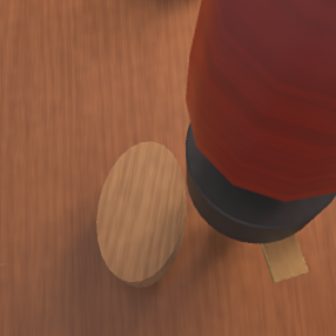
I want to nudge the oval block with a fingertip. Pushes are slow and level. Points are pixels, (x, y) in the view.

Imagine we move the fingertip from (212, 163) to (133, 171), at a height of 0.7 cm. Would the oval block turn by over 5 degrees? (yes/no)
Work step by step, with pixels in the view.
In the view, it goes mostly left.
The center of mass is at (144, 216). Projected to the push's height, it's at (146, 220).
The push's line passes above the center of mass.
Pushing left, above the center of mass, turns it counterclockwise.
Answer: yes
